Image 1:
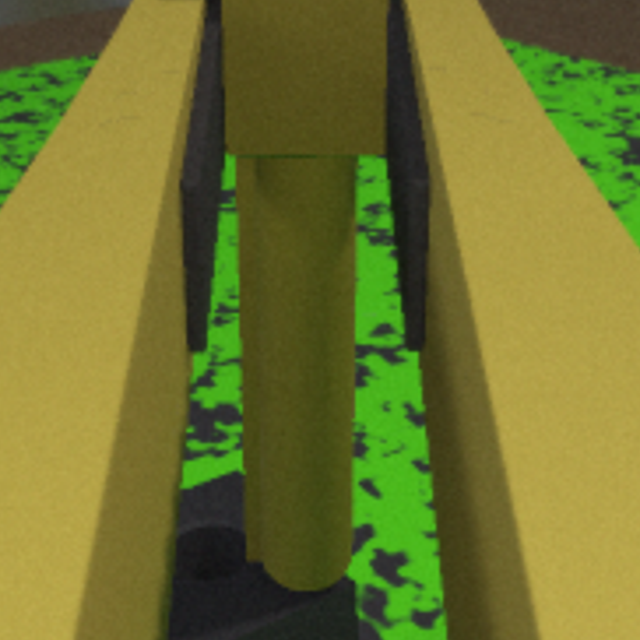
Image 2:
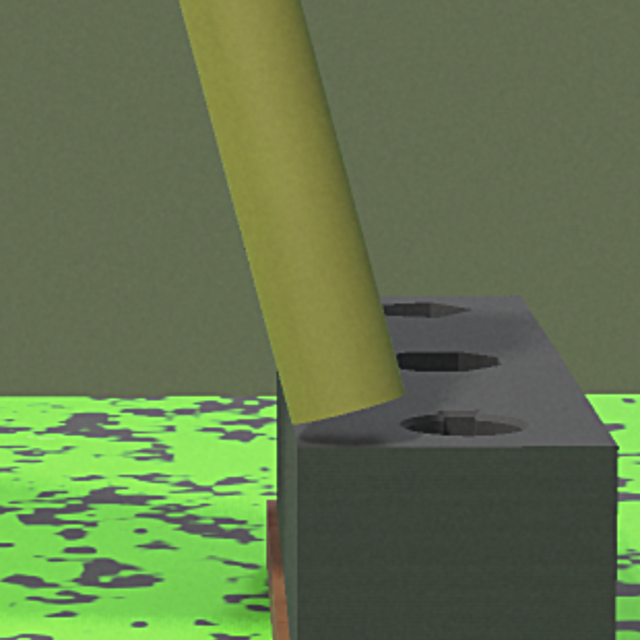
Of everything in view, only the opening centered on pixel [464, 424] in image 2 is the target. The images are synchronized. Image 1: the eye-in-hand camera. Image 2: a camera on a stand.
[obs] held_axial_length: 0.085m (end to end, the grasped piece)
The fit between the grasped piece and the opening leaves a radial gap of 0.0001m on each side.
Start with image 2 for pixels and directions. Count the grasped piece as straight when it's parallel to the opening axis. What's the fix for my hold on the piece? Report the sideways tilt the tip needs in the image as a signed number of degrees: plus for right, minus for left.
-15°
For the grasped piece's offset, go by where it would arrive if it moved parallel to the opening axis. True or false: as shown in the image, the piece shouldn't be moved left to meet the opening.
True
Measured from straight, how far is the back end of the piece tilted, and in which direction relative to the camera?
6°, away from the camera
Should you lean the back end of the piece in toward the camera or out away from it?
toward
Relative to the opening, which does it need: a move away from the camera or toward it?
away
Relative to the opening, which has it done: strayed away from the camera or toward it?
toward
